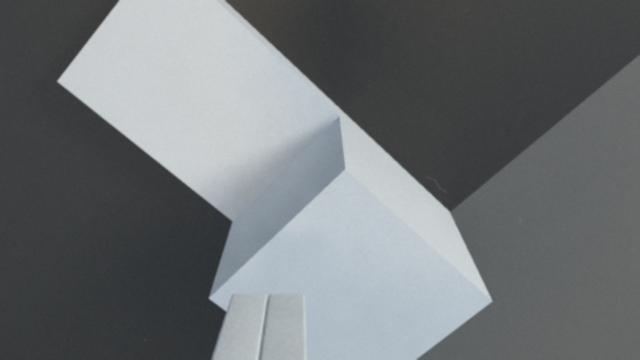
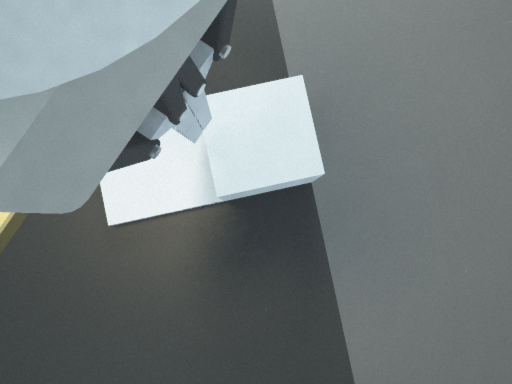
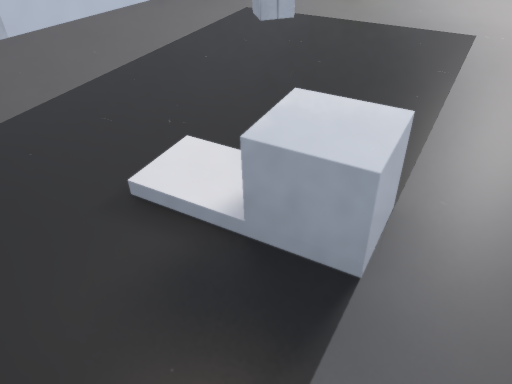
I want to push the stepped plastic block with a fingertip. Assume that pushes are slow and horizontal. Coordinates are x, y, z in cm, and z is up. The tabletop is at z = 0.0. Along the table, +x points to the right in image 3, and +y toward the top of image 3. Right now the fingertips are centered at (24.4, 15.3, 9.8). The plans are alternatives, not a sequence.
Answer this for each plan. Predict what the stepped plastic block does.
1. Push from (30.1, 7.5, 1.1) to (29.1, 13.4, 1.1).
It slides, and turns counterclockwise by about 15° (seen from above).
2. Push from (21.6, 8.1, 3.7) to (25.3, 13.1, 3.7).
It slides along with almost no turn.
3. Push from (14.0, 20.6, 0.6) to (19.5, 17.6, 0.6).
It slides along with almost no turn.
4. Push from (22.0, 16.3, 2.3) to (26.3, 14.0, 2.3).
It slides along with almost no turn.
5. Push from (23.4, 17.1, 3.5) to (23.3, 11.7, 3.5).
It slides, and turns counterclockwise by about 15° (seen from above).
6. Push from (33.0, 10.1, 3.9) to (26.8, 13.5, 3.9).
It slides along with almost no turn.
